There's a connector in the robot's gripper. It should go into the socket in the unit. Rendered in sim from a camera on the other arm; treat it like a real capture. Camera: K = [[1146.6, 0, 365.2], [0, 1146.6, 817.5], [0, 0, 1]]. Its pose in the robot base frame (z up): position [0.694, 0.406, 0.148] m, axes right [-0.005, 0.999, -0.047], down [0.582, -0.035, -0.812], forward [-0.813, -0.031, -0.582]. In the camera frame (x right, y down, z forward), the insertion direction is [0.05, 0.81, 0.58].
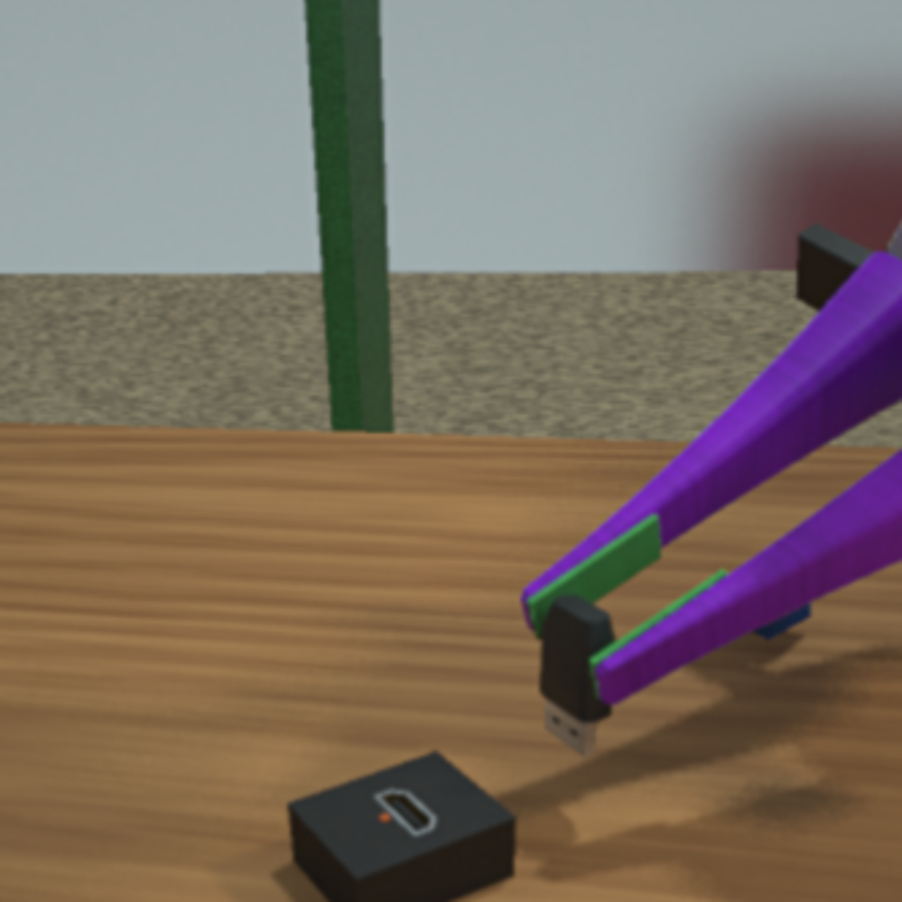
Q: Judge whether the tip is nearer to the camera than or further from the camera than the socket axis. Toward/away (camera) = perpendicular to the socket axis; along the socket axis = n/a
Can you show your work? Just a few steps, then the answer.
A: Tip at (572, 740), socket at (407, 810)
Gap along the axis ≈ 1.3 mm
Pushed straight in, it lands at (571, 745)
Its miss has a component of 67.7 px further from the camera
Scale that way ≈ 2.67 px/mm
Offset = 67.7 / 2.67 = 25.4 mm
Final answer: Further
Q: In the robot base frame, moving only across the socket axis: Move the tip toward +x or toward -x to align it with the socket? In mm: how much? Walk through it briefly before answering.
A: Move to the right ≈ -33.5 mm, along [0.10, 1.00, 0.00]
Move further from the camera ≈ -25.4 mm, along [-1.00, 0.10, 0.00]
x: -33.5 × 0.1 + -25.4 × -1.0 = 22.0 mm
Final answer: +x, 22.0 mm
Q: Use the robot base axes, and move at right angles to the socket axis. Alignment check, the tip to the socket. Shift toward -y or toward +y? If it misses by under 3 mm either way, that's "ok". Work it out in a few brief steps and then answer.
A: Move to the right ≈ -33.5 mm, along [0.10, 1.00, 0.00]
Move further from the camera ≈ -25.4 mm, along [-1.00, 0.10, 0.00]
y: -33.5 × 1.0 + -25.4 × 0.1 = -36.0 mm
Final answer: -y
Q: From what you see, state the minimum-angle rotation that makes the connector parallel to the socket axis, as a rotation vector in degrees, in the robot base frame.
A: [0, 0, 0]
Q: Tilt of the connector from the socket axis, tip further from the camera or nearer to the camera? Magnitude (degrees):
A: 0°
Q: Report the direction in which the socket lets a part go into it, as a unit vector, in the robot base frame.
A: [0.00, 0.00, -1.00]
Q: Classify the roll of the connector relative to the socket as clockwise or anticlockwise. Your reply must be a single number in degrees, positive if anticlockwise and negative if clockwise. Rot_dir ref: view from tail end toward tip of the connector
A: 0
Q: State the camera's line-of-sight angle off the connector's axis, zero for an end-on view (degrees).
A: 58°
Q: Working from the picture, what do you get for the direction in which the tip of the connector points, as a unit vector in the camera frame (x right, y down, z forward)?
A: [0.05, 0.81, 0.58]
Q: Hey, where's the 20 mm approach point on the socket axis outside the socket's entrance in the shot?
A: (405, 724)
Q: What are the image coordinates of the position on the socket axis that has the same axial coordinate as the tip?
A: (407, 805)
